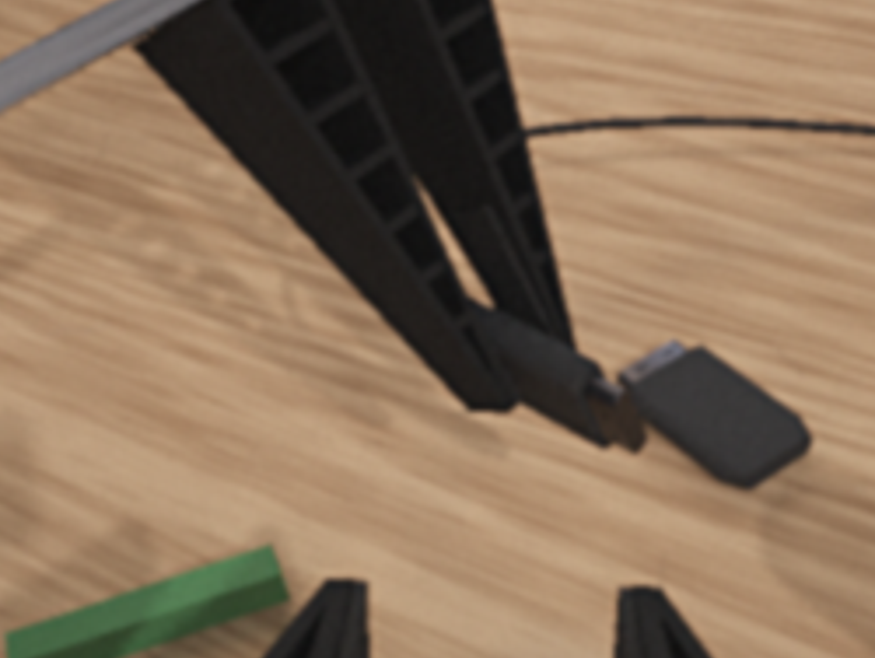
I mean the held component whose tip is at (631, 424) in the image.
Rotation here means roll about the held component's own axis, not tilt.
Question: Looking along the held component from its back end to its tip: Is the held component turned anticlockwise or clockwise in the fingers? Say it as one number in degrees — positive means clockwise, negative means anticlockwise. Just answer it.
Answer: +19
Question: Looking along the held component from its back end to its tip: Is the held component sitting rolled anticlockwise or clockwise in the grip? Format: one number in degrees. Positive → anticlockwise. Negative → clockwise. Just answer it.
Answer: -19
